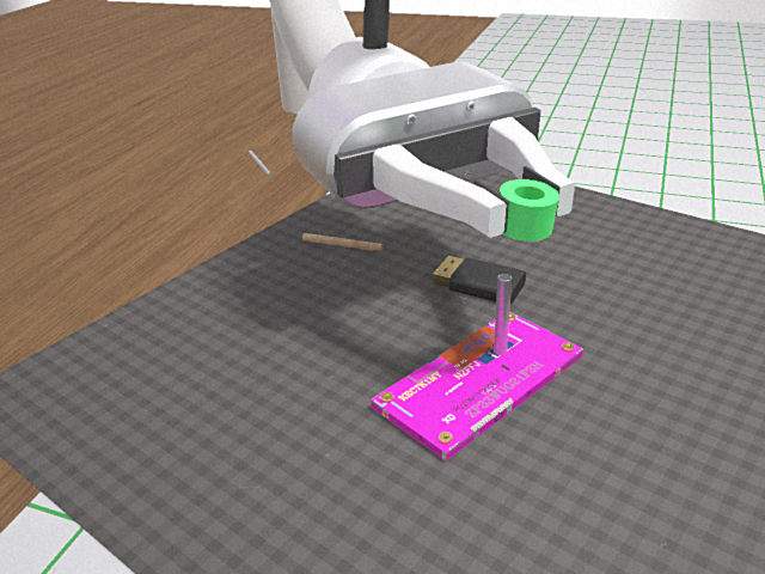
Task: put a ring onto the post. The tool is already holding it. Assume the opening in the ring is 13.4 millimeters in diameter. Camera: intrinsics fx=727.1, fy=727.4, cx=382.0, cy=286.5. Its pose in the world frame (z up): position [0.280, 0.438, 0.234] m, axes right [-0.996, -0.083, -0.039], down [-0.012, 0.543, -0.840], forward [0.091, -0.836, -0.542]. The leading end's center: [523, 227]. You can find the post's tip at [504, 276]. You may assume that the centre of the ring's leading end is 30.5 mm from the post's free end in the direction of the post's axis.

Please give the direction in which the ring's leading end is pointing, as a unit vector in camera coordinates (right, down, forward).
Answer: [-0.05, 0.83, 0.56]

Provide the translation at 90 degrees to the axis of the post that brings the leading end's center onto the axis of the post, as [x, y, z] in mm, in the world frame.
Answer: [6.0, -7.6, 0.0]

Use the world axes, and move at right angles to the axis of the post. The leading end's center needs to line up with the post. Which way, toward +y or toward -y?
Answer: -y

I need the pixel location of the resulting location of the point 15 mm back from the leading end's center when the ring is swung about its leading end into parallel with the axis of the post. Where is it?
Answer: [525, 196]

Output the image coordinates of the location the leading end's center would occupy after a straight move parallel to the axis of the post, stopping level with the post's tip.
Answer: [519, 285]

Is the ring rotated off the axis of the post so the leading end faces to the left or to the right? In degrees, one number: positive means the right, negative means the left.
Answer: -5

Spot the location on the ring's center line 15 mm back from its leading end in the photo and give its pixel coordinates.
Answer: [528, 196]

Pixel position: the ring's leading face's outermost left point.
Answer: [495, 223]

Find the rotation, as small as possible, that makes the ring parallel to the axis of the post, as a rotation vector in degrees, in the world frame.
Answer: [1, 5, 0]

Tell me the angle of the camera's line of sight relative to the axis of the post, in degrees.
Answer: 58°

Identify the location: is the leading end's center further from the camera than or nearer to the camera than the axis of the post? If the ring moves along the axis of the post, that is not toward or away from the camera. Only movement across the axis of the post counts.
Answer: nearer

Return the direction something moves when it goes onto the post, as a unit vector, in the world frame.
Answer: [0.00, 0.00, -1.00]

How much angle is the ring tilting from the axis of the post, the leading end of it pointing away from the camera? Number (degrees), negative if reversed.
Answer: 1

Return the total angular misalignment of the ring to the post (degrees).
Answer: 5°
